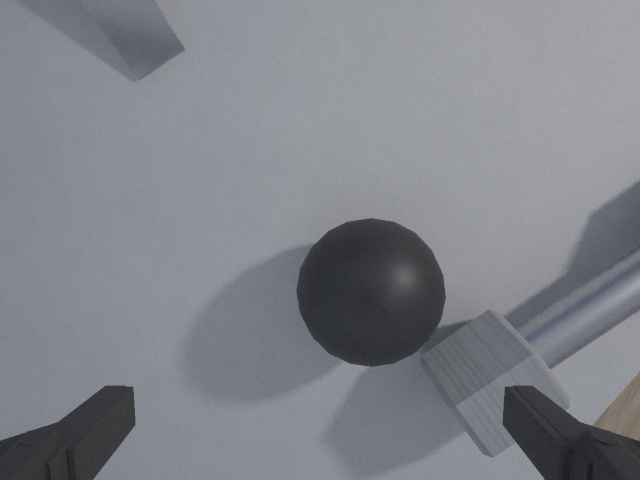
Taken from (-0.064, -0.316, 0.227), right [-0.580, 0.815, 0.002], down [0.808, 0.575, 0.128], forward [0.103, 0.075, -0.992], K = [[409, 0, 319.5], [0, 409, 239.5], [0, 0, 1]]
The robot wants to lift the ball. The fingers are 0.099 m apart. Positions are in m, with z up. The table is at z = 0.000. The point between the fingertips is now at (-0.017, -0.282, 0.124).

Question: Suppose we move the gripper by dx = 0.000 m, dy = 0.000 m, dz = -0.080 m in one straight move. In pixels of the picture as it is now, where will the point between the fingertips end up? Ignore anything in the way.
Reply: (319, 313)

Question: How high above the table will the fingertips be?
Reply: 0.044 m

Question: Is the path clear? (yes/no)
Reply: no

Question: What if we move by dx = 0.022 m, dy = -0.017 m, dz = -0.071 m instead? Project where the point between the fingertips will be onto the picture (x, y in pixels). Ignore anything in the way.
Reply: (259, 338)

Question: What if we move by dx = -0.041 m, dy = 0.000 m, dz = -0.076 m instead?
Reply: (372, 243)

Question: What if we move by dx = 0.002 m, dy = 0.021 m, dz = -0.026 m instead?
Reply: (365, 402)

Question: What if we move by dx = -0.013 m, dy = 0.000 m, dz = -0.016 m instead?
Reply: (344, 343)

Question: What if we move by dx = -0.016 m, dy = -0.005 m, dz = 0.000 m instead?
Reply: (338, 347)

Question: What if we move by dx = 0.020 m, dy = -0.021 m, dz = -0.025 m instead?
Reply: (232, 378)

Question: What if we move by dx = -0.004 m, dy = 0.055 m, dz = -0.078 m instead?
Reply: (419, 373)
